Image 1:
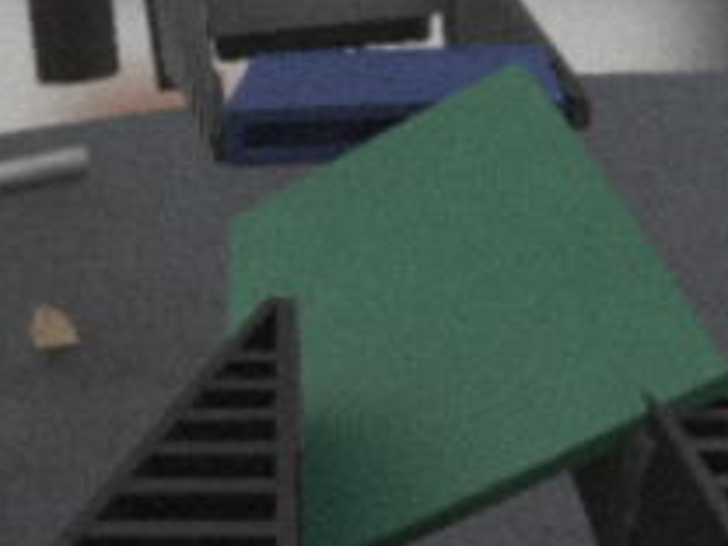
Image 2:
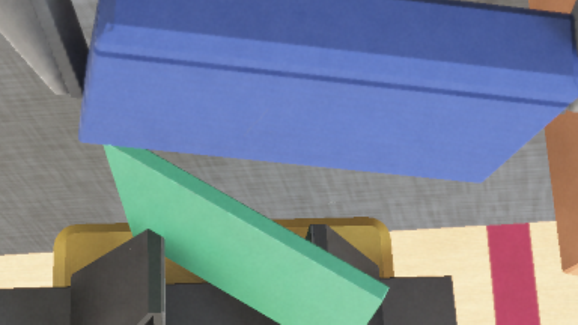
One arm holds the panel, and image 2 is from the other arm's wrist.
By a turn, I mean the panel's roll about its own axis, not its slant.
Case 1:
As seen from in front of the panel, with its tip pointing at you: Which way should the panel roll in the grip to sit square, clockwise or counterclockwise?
Counterclockwise

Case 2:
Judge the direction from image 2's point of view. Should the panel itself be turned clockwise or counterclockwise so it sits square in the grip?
Counterclockwise
